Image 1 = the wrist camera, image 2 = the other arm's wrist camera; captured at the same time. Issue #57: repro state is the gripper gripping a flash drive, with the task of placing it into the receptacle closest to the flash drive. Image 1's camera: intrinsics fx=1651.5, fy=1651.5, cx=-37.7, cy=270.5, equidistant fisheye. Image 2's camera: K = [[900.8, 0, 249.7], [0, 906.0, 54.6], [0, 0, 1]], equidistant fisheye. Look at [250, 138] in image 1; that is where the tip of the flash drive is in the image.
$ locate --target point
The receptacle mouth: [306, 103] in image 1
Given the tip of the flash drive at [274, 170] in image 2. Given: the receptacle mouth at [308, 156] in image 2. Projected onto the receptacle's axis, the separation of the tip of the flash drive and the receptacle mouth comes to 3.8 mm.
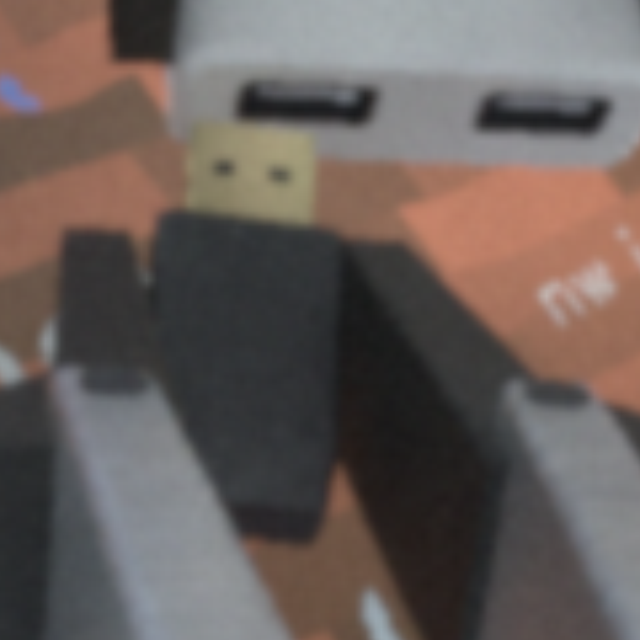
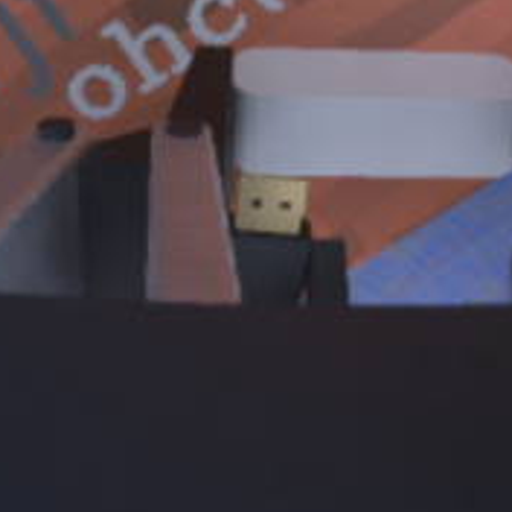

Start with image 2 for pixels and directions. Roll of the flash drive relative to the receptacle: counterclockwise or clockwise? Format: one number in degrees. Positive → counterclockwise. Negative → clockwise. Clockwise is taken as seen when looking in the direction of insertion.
-1

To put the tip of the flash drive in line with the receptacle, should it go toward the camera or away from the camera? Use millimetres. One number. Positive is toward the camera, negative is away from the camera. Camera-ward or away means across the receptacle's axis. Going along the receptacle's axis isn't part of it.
0.6

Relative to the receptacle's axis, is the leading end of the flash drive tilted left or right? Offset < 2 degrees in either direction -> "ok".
right
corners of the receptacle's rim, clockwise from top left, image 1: [247, 85], [373, 90], [364, 121], [240, 116]
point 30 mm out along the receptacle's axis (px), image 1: [330, 373]
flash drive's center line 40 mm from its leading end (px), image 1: [229, 512]
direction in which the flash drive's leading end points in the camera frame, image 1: [0.14, -0.83, 0.54]
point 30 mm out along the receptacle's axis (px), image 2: [299, 286]
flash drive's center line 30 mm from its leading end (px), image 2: [254, 298]
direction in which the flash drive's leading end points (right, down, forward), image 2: [0.12, -0.90, -0.41]
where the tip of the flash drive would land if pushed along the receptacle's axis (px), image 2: [275, 153]
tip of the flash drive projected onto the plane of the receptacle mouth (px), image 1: [248, 107]

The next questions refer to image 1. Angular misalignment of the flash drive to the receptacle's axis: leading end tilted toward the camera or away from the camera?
away
